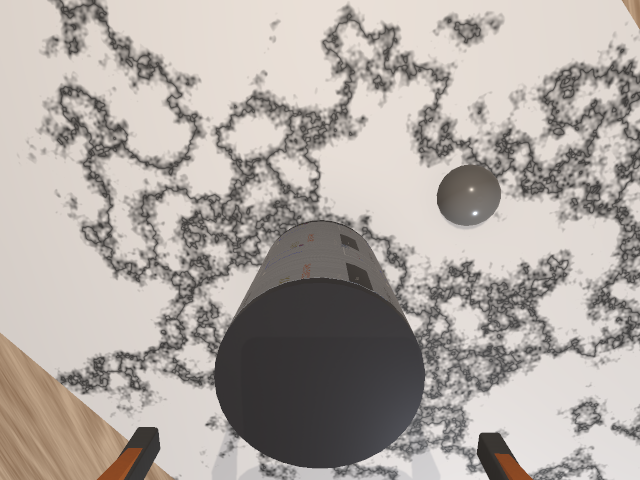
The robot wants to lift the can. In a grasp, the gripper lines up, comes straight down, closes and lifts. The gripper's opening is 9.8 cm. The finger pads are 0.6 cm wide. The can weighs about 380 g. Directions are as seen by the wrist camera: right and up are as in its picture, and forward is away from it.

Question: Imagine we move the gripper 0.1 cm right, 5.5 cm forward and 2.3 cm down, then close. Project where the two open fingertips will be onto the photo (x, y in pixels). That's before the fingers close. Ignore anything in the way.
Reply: (213, 423) and (427, 426)

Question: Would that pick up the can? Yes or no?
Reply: No

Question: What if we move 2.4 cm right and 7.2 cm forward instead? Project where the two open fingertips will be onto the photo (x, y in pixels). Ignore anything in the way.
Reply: (269, 361) and (463, 364)

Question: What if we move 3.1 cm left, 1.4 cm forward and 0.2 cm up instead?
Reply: (87, 411) and (369, 415)

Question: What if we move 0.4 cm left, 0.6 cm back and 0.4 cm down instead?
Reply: (136, 462) and (471, 467)
